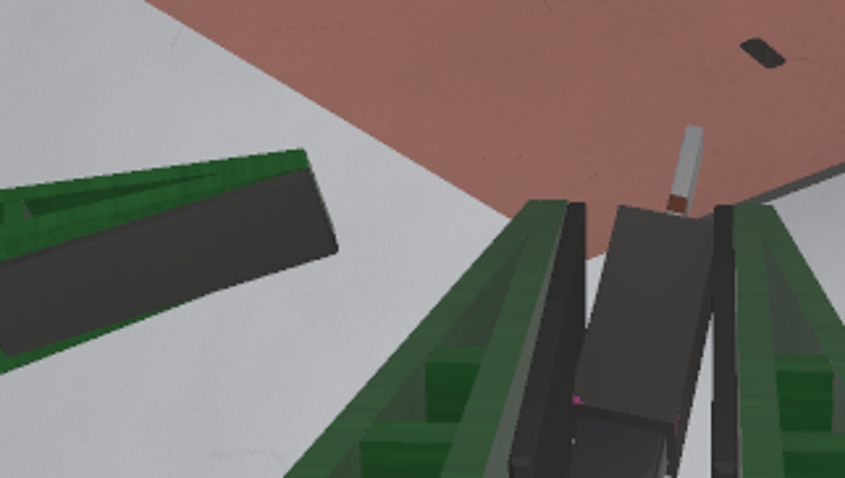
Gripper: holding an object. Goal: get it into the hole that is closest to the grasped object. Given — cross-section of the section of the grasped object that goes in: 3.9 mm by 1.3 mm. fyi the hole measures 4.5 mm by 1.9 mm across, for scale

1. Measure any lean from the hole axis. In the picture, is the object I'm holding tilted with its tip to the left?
No
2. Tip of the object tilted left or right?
Right
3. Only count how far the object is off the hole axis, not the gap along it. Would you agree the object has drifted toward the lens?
No
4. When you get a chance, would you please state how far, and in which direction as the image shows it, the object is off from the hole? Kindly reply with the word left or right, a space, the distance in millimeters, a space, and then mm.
left 6 mm
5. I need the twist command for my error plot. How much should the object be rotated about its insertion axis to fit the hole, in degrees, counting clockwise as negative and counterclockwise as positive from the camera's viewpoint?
35°
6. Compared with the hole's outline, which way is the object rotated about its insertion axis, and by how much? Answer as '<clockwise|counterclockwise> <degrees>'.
clockwise 35
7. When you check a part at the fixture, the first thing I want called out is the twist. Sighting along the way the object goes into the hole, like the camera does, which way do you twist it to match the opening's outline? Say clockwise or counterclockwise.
counterclockwise
